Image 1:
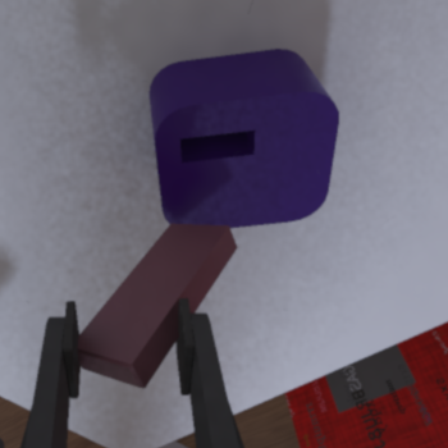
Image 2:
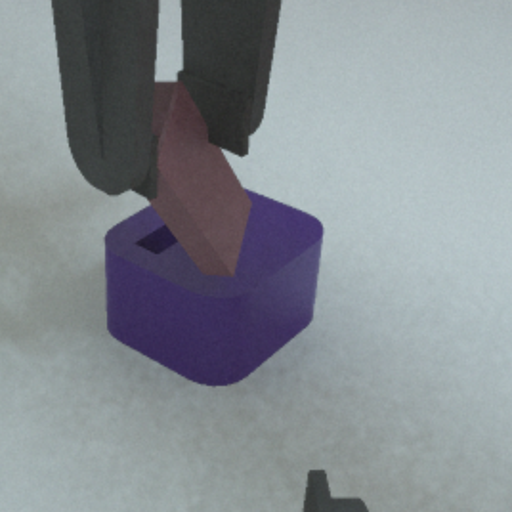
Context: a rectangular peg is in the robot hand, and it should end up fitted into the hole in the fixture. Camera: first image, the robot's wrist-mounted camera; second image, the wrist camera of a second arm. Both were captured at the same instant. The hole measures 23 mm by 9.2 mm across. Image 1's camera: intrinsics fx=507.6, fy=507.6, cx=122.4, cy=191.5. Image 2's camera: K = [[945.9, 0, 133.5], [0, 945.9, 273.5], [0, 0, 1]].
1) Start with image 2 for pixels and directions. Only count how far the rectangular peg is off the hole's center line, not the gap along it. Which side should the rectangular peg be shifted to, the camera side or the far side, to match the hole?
The far side, 20.8 mm.
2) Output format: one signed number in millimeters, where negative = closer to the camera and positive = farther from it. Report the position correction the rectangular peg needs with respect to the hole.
20.8
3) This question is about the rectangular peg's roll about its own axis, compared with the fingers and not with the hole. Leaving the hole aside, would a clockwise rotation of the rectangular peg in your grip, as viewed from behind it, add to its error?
No
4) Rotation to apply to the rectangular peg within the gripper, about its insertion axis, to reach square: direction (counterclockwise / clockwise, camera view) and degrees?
clockwise, 27°
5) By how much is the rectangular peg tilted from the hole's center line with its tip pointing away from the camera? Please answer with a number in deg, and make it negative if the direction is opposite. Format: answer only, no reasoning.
29
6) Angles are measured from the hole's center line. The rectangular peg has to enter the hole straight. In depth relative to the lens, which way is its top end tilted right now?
Toward the lens
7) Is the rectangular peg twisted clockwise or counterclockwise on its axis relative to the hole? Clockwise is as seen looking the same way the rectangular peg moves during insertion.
counterclockwise
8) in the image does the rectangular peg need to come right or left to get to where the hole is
left
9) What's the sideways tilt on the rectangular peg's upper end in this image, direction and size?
Left, 20°
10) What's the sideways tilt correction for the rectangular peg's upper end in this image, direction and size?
Right, 20°
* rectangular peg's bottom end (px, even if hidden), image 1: (204, 233)
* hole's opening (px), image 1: (217, 146)
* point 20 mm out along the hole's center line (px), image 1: (229, 185)
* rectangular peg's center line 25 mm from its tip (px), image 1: (165, 285)
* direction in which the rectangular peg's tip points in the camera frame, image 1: [0.55, -0.57, 0.61]
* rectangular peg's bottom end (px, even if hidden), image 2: (228, 239)
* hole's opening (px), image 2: (170, 233)
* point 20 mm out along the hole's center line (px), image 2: (171, 173)
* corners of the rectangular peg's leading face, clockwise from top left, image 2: (225, 205), (249, 206), (232, 275), (207, 273)
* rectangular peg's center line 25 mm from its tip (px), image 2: (198, 193)
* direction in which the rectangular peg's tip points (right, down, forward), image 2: [0.39, 0.44, 0.81]
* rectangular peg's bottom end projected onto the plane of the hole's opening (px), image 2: (226, 274)
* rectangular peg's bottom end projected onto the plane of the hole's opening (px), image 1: (199, 211)
